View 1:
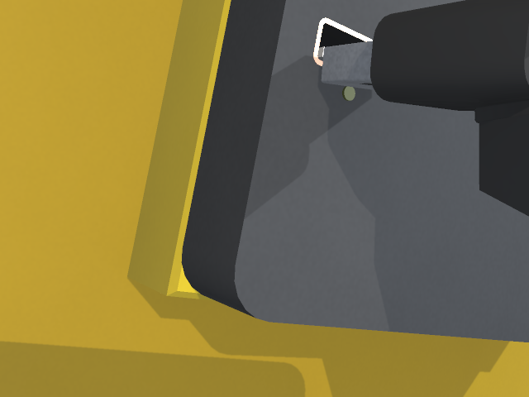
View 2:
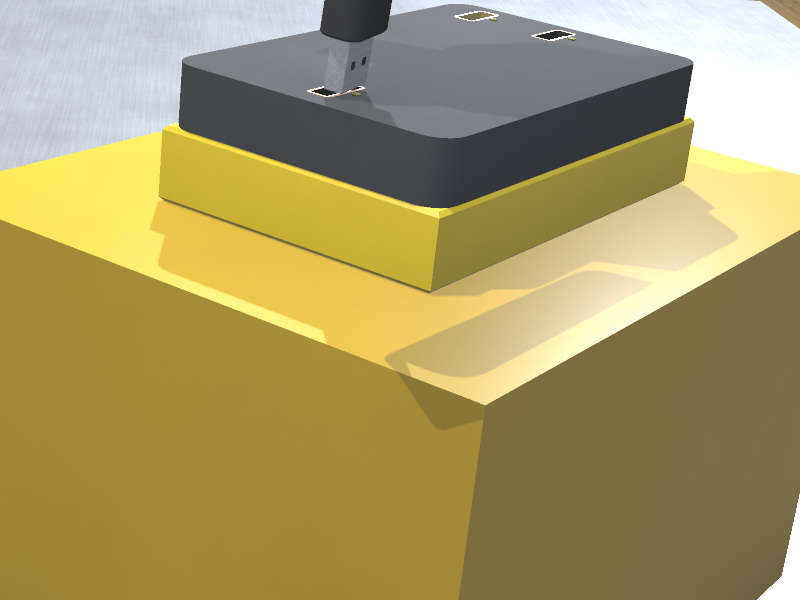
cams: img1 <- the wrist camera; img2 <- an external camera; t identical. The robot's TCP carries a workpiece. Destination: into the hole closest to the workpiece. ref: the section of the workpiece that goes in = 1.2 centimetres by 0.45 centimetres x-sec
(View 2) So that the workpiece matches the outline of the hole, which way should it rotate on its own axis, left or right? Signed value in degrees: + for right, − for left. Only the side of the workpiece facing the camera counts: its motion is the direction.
-11

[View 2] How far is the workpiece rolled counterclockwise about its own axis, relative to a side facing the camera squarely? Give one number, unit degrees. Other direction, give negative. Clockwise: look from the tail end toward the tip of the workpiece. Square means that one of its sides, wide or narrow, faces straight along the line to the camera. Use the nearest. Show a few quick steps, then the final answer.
Across its tip, its midline runs from x=335, y=83 to x=354, y=89
Square to the camera, that would run from x=334, y=84 to x=355, y=87
So it's rolled about 24° clockwise
Answer: -24

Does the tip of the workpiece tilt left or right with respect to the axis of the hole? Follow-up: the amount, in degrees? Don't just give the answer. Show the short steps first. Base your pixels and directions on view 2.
Tip at x=344, y=86
10 mm back along its center line: x=352, y=40
If it were straight, that would be at x=349, y=40
The difference has a component of 2.8 px right
At about 4.76 px/mm, that's 2.8 / 4.76 = 0.6 mm
Its tail end leans asin(0.6 / 10) = 3° that way, so its tip points left
Answer: left, 3°

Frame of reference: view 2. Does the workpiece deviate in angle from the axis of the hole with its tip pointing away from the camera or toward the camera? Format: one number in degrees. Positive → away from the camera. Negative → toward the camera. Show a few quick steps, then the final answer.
If it were straight, the workpiece would be seen about 75° from end-on
It's seen about 73° from end-on
Its tail end leans 75 - 73 = 2° toward the camera, so its tip points away from the camera
Answer: 2

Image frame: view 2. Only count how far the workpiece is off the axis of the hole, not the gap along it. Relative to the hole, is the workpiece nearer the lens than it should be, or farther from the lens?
Nearer
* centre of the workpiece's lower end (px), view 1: x=356, y=70
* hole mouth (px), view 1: x=354, y=55
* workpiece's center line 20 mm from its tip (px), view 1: x=484, y=61
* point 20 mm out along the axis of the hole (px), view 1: x=482, y=29
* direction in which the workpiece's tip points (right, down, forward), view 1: [-0.54, -0.13, 0.83]
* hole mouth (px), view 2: x=336, y=89
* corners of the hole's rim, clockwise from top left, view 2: x=309, y=91, x=344, y=82, x=362, y=88, x=328, y=96
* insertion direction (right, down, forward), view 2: [-0.11, 0.92, 0.37]
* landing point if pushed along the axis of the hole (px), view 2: x=344, y=92
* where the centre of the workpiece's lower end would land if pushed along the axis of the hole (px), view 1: x=349, y=71
